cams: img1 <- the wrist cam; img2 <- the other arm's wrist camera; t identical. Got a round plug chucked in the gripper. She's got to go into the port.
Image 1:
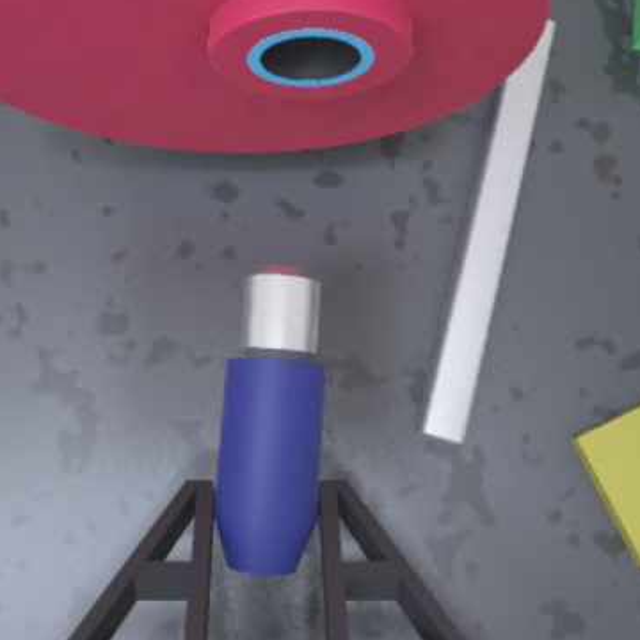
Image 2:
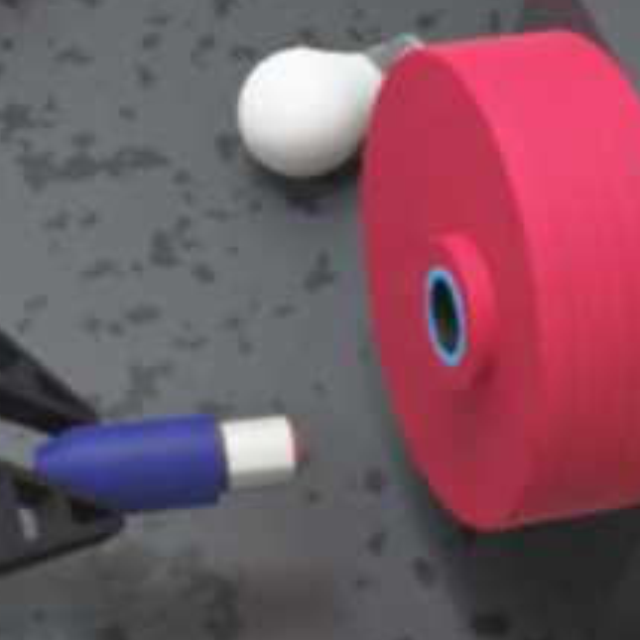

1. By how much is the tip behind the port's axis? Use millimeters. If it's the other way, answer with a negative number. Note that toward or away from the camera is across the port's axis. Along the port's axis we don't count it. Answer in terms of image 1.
+32.7
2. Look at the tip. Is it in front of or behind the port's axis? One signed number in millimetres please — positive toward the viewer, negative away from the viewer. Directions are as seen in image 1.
-32.7
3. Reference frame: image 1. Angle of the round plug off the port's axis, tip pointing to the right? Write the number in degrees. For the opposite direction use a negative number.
+4.6
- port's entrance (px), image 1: [310, 59]
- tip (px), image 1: [283, 270]
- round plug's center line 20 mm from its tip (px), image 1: [273, 404]
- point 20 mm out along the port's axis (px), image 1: [312, 221]
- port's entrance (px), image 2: [444, 316]
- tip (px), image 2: [296, 450]
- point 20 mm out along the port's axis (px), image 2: [319, 335]
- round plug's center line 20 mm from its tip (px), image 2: [176, 463]
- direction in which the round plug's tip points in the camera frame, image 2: [0.98, -0.09, 0.15]
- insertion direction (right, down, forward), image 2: [0.97, -0.13, 0.22]
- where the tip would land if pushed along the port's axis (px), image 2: [405, 431]
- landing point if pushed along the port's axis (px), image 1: [283, 152]
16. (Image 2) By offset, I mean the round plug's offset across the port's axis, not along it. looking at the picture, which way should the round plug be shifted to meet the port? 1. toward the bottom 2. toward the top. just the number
2
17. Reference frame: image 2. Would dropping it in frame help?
No
